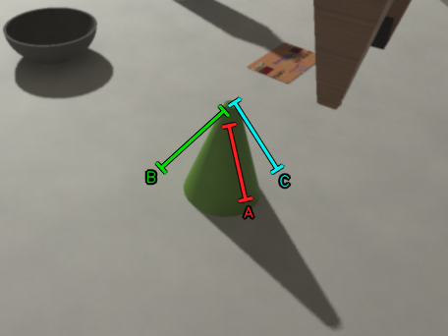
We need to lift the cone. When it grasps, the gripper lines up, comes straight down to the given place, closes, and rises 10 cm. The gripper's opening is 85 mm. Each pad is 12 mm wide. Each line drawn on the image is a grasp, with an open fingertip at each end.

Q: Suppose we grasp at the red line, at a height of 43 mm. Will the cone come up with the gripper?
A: Yes.
